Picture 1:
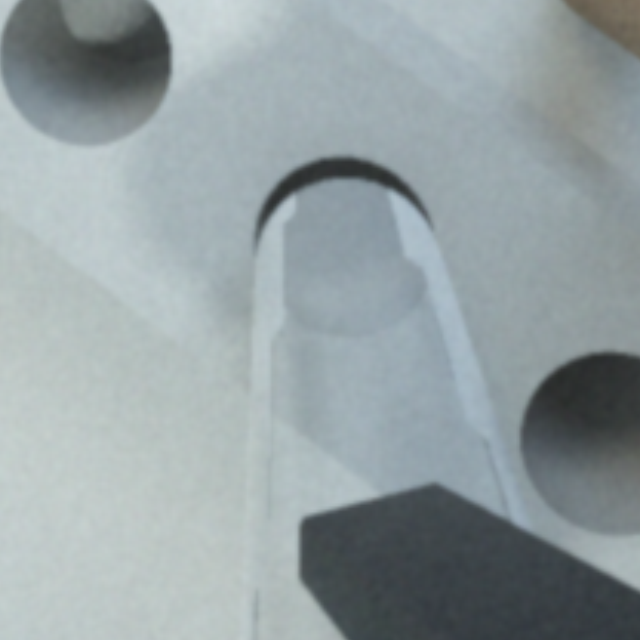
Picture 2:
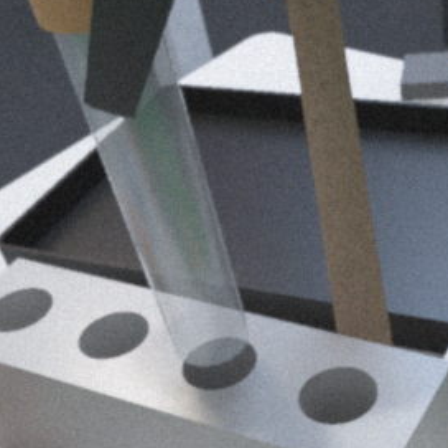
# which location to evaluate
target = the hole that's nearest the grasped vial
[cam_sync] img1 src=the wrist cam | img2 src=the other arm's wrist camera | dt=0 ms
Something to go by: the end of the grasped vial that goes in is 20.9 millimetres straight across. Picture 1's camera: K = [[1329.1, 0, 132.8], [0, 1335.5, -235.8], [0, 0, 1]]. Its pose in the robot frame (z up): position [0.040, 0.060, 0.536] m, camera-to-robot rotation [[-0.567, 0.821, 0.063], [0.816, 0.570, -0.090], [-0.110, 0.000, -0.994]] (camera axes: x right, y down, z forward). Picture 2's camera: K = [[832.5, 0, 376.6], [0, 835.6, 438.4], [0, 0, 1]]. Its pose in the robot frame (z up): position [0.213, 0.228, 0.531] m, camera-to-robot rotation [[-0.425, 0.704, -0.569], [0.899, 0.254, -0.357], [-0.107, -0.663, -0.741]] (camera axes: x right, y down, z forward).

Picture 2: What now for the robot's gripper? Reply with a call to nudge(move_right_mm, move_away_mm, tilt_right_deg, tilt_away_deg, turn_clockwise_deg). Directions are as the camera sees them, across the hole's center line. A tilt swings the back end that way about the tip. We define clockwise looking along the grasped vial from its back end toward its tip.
nudge(-0.1, -0.2, 0, 0, 0)
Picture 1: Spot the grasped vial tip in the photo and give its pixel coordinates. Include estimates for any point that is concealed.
(347, 268)
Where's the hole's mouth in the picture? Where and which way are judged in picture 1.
(344, 246)
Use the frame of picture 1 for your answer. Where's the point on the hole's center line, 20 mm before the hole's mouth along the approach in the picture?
(353, 316)
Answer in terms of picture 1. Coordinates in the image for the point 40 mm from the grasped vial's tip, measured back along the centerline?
(373, 449)
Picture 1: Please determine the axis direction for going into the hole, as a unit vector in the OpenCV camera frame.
[0.11, 0.00, 0.99]
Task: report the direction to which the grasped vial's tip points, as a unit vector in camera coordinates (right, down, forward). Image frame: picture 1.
[0.11, 0.00, 0.99]
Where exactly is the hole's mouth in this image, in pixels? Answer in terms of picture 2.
(219, 363)
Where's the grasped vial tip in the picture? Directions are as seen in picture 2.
(213, 342)
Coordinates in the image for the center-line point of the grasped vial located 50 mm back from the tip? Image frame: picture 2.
(158, 179)
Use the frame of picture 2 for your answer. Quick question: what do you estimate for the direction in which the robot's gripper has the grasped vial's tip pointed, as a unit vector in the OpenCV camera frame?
[0.10, 0.66, 0.74]
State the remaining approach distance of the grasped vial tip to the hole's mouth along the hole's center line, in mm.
7.5 mm
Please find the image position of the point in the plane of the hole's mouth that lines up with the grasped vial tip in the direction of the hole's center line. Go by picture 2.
(219, 362)
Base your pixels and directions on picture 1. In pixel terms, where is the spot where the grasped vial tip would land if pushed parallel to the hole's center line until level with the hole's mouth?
(344, 244)
